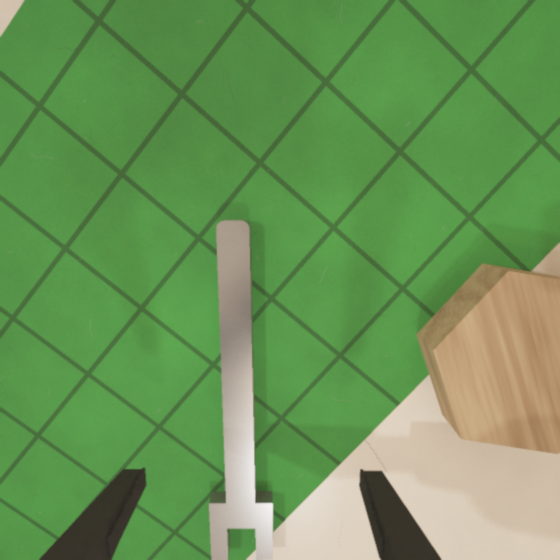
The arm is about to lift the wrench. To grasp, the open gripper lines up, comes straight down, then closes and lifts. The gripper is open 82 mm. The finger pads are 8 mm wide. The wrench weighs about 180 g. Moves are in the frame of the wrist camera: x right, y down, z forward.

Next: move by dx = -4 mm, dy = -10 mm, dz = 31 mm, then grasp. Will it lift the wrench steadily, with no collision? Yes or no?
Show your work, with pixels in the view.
Open fingertips: (160, 420) and (337, 421)
Their height above the table: 12 mm
Way in: clear.
Between the pads: nothing. They close 3 mm short of it.
Answer: No
